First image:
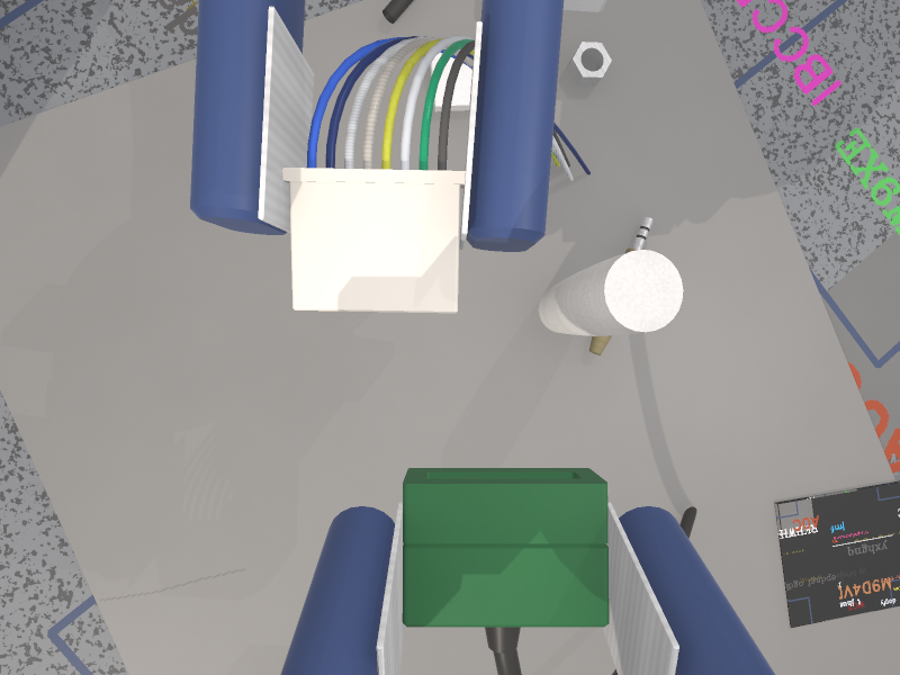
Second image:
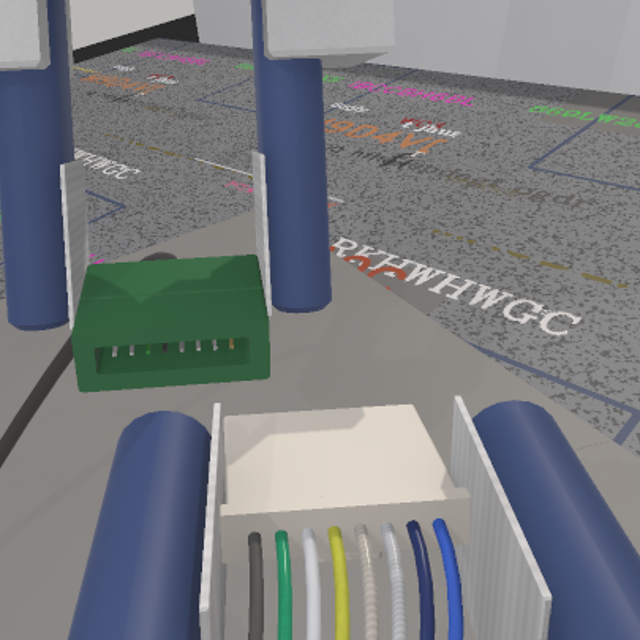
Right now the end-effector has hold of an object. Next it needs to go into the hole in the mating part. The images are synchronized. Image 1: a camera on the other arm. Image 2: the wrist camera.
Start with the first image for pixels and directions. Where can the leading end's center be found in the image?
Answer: (377, 310)
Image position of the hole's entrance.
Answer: (502, 475)
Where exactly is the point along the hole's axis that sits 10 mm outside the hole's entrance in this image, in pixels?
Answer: (501, 419)
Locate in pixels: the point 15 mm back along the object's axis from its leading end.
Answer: (376, 218)
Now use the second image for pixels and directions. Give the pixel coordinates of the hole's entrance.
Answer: (173, 356)
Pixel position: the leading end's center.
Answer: (319, 426)
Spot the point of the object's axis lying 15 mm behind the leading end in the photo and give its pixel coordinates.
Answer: (336, 490)
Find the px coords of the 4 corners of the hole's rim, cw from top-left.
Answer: (93, 347), (249, 337), (250, 364), (97, 375)
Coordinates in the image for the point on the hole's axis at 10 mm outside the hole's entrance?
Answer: (172, 392)
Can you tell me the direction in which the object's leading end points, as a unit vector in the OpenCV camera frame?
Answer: [-0.06, -0.19, 0.98]
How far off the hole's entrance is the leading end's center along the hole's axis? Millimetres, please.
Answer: 29.1 mm
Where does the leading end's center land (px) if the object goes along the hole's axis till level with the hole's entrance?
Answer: (293, 312)
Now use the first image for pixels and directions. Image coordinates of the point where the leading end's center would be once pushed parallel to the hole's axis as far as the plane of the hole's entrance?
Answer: (376, 484)
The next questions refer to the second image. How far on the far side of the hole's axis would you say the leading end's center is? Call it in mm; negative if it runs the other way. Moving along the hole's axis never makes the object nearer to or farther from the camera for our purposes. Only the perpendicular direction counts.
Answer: -6.5
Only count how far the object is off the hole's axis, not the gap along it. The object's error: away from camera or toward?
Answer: Toward the camera.
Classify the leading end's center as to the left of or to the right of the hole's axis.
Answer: right
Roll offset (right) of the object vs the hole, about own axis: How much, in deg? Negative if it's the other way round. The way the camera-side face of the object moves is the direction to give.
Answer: 0
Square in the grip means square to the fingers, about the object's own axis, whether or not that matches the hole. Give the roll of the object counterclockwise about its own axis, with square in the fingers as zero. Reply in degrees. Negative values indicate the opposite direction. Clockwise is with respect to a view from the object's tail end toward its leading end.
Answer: 1
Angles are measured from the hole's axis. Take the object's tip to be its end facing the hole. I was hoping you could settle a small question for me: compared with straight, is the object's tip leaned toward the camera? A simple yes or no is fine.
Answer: No
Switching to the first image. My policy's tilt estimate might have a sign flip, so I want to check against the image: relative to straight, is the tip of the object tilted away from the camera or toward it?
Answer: The tip is tilted away from the camera.
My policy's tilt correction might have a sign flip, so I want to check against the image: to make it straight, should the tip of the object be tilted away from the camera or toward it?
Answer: The tip should be tilted toward the camera.
